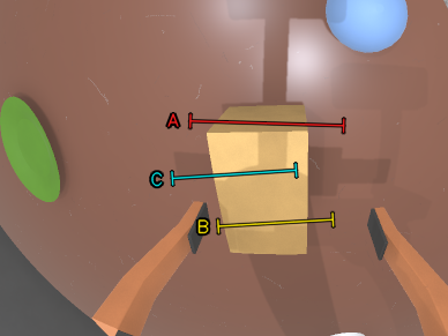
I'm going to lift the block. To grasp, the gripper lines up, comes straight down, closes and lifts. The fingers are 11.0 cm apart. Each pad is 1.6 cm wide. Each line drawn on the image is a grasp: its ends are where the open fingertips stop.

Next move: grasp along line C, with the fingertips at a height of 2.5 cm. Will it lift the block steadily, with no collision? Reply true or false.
false
